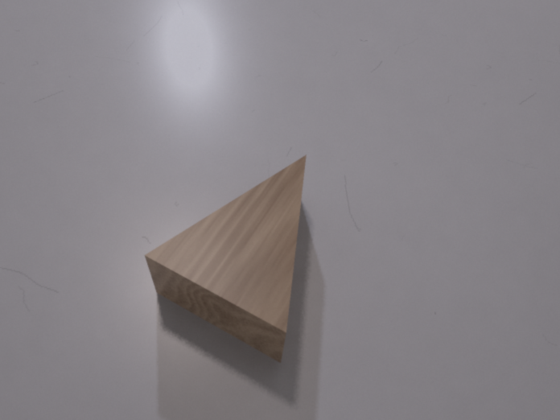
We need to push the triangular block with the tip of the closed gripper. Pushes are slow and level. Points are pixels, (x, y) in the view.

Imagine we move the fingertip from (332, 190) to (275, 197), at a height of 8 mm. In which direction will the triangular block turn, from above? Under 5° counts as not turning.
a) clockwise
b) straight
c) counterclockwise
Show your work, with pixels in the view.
In the view, it goes mostly left.
The center of mass is at (247, 259). Projected to the push's height, it's at (247, 270).
The push's line passes above the center of mass.
Pushing left, above the center of mass, turns it counterclockwise.
Answer: c
